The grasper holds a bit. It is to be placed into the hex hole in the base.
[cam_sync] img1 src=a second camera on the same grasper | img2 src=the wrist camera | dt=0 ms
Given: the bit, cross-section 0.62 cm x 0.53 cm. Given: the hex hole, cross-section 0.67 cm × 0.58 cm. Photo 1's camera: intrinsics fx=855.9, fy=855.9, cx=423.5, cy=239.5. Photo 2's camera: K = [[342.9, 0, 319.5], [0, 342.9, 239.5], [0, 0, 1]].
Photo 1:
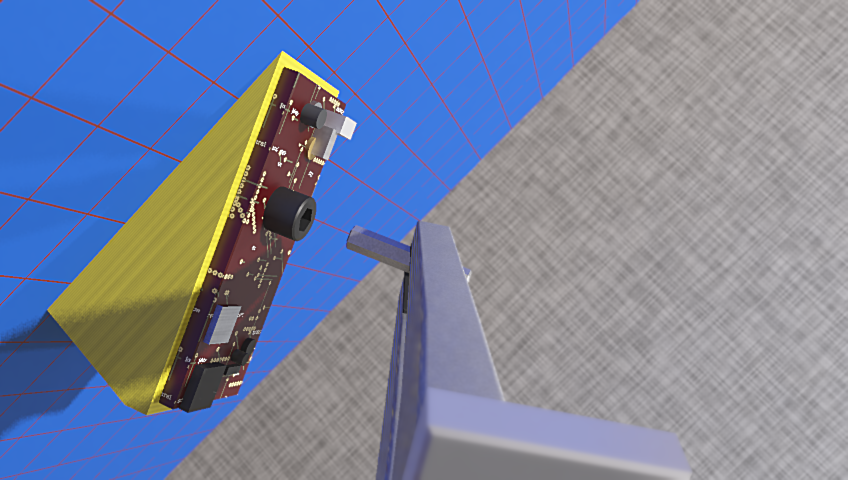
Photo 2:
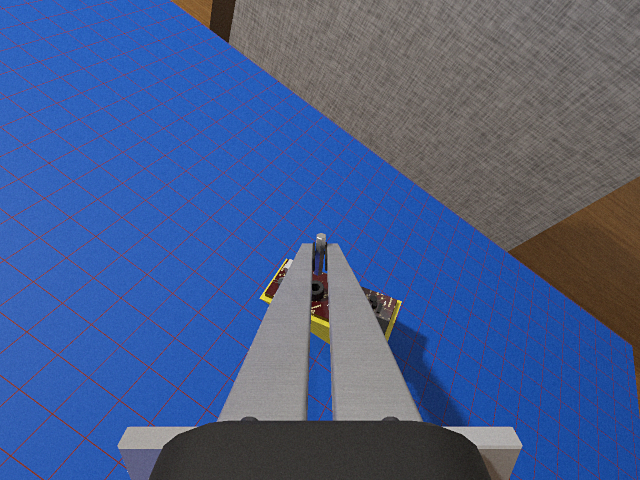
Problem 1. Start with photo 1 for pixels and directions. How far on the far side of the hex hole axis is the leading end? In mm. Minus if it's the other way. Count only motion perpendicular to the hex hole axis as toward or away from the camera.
4.2
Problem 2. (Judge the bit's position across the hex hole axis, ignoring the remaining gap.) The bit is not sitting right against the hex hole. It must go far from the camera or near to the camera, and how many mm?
Near to the camera, by 4.2 mm.
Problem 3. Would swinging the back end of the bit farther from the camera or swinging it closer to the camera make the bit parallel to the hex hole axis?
closer
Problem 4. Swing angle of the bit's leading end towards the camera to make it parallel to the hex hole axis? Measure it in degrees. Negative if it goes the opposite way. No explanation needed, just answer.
-8.5
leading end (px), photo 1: (350, 236)
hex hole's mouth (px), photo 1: (305, 220)
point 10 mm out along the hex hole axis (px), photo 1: (342, 234)
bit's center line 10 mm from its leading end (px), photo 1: (388, 251)
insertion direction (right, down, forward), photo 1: [-0.90, -0.35, 0.25]
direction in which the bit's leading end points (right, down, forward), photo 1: [-0.93, -0.36, 0.10]
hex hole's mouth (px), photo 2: (315, 287)
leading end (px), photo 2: (317, 272)
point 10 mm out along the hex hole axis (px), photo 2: (315, 278)
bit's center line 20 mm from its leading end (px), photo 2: (320, 249)
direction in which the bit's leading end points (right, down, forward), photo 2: [-0.07, 0.76, 0.65]
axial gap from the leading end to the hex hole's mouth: 10.5 mm
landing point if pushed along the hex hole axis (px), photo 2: (317, 282)
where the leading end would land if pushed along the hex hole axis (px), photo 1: (312, 221)
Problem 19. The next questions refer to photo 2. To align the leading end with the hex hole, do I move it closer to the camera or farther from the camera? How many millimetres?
3.8 mm closer
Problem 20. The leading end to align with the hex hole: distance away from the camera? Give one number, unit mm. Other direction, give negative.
-3.8
